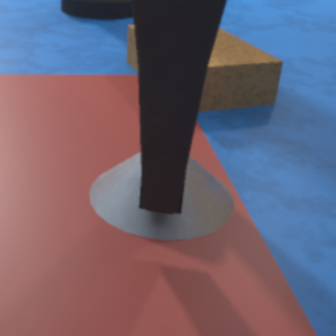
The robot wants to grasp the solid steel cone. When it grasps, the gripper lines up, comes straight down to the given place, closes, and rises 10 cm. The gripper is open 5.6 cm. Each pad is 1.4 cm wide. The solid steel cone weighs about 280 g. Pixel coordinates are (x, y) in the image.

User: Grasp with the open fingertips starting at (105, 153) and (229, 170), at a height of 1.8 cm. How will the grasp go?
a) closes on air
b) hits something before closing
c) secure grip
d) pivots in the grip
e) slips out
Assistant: e
